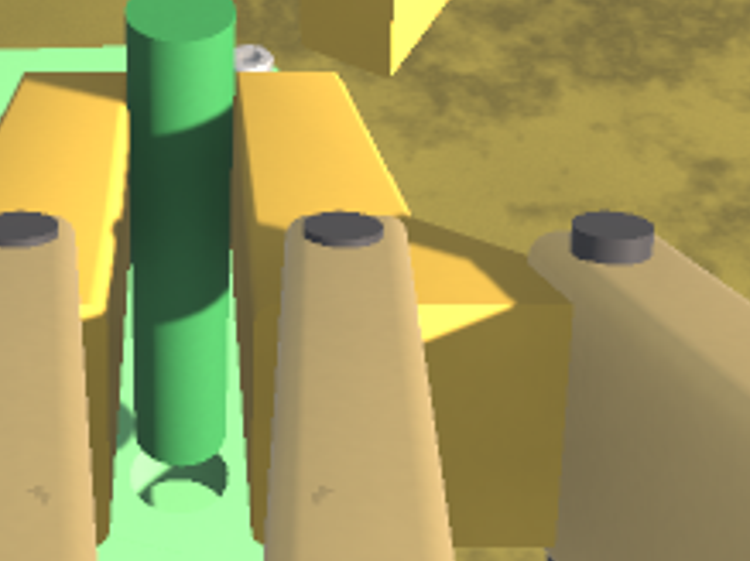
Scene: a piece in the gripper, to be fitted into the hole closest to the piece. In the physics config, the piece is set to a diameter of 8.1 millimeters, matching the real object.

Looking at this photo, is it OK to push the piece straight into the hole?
Yes. It's lined up and straight, so push it straight in.
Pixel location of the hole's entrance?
(179, 475)
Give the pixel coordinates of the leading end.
(180, 431)
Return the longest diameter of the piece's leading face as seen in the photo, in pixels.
91 px
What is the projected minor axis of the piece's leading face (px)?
67 px
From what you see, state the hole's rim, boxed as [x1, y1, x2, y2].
[130, 438, 228, 513]
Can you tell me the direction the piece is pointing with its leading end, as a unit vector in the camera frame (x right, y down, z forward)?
[0.00, 0.78, 0.63]
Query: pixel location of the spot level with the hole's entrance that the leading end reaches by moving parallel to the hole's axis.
(180, 475)
